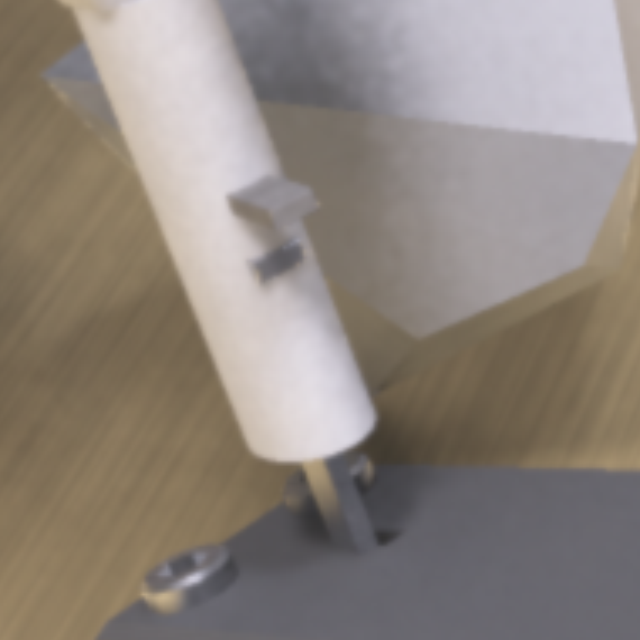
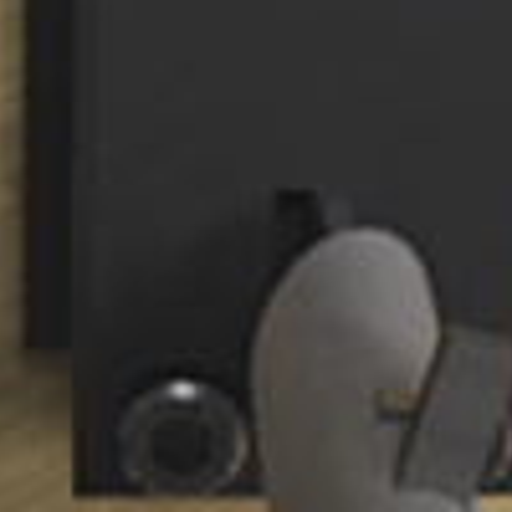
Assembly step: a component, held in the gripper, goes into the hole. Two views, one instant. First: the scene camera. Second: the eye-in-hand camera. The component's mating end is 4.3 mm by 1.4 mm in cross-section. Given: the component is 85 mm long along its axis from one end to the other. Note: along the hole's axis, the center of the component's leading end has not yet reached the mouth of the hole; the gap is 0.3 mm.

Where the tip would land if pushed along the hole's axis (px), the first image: (357, 548)
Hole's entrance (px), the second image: (293, 234)
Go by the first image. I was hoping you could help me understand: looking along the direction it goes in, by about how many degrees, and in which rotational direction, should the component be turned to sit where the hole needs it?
17° counterclockwise
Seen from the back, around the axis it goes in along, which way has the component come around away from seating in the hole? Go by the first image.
Clockwise
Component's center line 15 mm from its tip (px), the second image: (356, 434)
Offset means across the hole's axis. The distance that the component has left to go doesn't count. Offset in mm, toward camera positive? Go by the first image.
0.8 mm
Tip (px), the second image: (322, 238)
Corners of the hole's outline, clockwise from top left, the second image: (274, 189), (315, 189), (312, 278), (272, 278)
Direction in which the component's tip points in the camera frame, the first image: [0.32, 0.86, 0.39]
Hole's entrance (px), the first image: (372, 537)
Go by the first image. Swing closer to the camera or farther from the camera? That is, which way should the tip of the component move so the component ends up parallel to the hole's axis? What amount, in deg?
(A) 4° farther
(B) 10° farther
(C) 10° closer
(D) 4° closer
D
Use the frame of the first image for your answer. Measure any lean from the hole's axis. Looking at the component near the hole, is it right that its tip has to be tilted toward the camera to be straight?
Yes
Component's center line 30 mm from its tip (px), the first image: (193, 126)
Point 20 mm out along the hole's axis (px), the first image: (258, 263)
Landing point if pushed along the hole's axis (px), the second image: (321, 234)
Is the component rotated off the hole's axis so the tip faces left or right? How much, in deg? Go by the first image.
Left, 1°
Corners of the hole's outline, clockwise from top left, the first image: (338, 543), (359, 529), (406, 531), (385, 546)
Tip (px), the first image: (355, 544)
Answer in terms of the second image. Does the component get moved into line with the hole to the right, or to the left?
left
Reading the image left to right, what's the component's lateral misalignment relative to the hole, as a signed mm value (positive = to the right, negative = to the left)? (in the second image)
+1.4 mm
